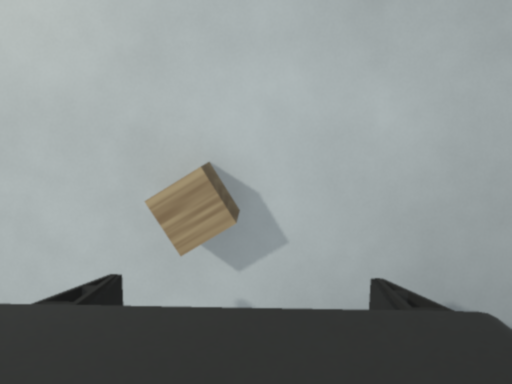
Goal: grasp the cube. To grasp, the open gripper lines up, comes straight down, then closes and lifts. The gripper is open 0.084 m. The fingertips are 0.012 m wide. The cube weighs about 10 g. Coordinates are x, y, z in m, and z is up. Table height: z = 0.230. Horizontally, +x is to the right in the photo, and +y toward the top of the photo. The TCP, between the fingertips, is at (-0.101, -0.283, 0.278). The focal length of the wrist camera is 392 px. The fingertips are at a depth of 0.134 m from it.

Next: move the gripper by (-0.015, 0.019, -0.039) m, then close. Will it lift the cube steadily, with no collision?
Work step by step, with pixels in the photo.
Open fingertips: (117, 213) and (312, 215)
Their height above the table: 0.009 m
Way in: clear.
The fingers overlap it by 0.017 m from their tips.
Width at the pads: 0.032 m
Once gripped, the pads press on it about 10° from head-on.
Weight: about 10 g
Center of mass: (195, 206), 0.005 m horizontally from the middle of where it's gripped
The pads can hold that.
Answer: Yes.
